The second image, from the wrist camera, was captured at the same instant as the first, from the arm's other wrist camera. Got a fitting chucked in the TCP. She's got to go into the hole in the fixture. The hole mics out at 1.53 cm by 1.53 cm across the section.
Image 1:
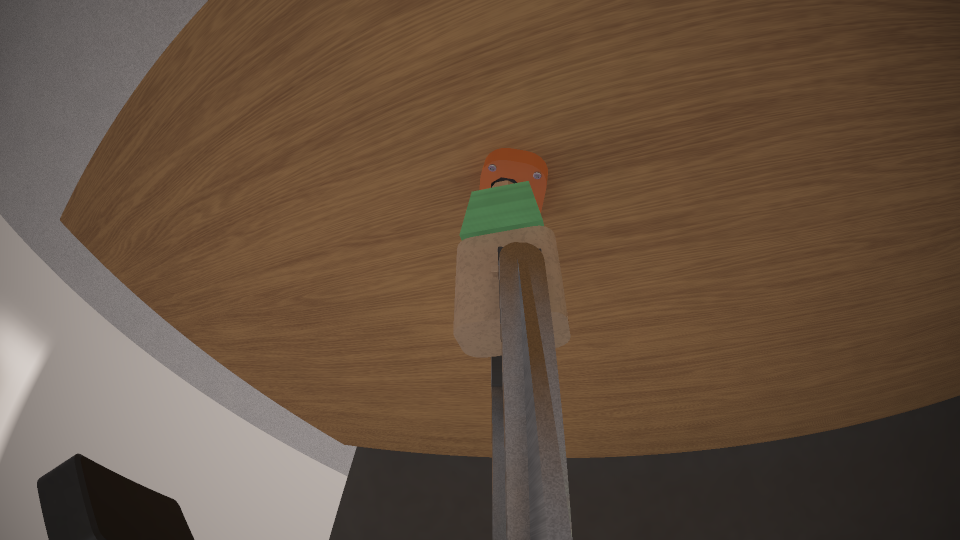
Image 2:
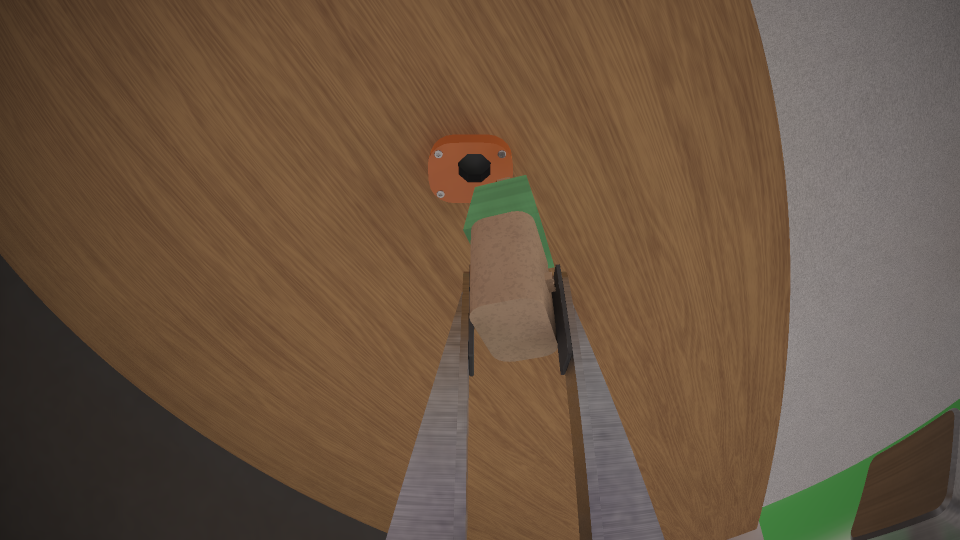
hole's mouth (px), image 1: (506, 190)
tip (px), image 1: (504, 192)
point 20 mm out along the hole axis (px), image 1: (500, 217)
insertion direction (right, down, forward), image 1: [0.18, -0.75, 0.63]
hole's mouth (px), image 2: (474, 168)
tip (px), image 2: (507, 189)
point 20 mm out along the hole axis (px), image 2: (473, 188)
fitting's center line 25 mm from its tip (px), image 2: (509, 229)
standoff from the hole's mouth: 19.3 mm
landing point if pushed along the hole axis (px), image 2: (505, 169)
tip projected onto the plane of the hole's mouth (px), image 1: (510, 167)
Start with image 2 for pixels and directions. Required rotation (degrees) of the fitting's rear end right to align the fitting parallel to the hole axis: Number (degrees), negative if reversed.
0
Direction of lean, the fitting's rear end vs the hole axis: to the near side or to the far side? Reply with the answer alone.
far side
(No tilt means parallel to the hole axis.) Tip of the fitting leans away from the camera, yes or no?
No
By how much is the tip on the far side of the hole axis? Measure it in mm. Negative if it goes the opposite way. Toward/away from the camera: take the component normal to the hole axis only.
1.0
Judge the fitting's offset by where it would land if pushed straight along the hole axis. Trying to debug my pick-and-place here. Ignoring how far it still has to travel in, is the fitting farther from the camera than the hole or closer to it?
Farther
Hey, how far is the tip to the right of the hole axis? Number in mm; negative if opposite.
14.6
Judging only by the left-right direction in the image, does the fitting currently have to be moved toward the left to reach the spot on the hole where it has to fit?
Yes
